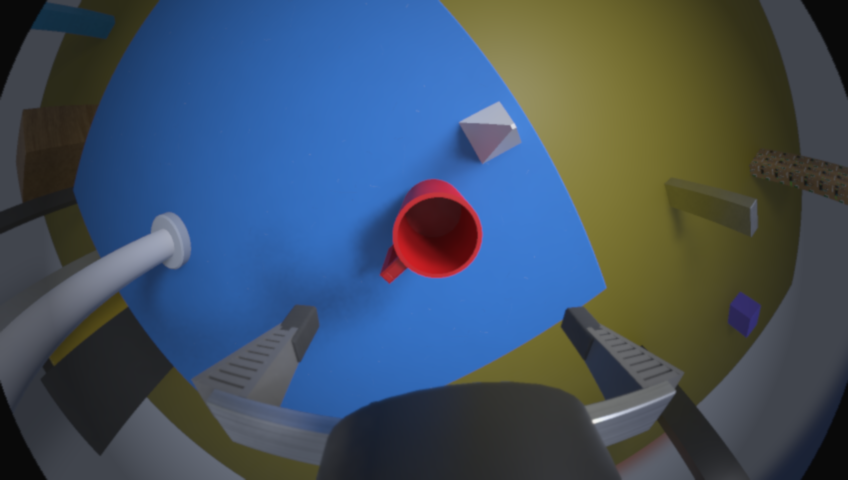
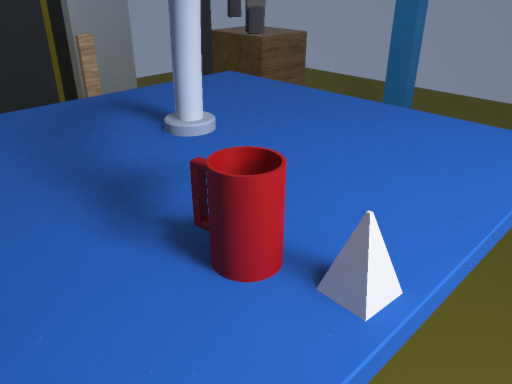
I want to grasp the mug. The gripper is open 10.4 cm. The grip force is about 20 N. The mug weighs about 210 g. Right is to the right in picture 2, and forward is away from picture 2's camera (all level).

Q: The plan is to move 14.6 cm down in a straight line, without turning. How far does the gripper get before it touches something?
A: All the way
